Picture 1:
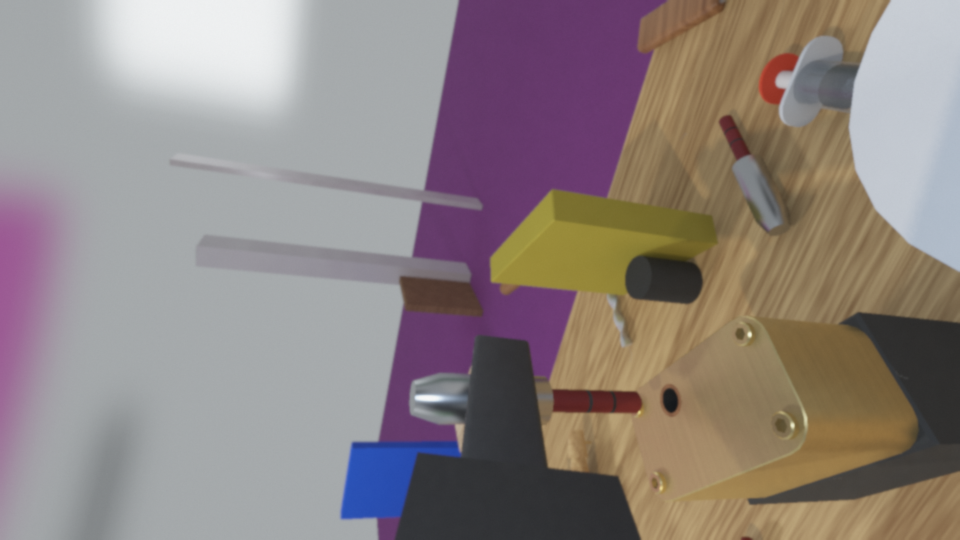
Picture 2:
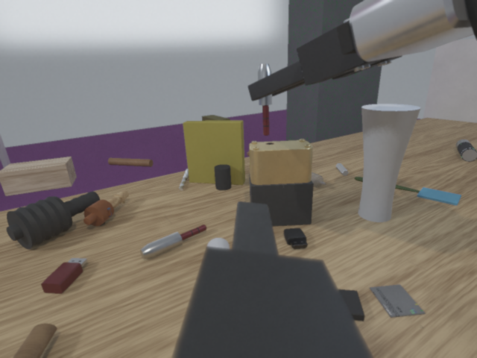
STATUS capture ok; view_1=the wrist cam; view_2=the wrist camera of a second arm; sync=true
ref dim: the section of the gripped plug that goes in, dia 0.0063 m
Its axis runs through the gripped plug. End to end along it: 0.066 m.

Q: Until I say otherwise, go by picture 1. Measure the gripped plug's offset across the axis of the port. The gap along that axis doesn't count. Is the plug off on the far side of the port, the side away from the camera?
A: Yes

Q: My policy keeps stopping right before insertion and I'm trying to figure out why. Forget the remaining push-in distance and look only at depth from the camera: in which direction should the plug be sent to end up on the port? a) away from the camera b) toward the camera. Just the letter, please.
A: b

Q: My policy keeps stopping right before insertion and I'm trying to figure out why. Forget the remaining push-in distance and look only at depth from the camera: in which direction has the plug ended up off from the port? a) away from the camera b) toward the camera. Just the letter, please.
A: a

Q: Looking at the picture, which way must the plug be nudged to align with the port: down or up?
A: Up

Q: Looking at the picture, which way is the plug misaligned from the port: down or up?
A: Down

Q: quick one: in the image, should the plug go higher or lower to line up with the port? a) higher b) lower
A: a
